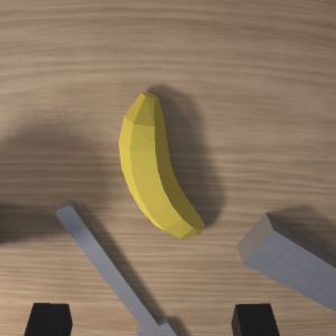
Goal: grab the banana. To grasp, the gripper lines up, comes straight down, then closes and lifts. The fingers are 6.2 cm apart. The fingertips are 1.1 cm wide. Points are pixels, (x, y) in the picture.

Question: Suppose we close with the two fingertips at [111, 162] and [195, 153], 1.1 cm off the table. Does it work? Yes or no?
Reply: Yes
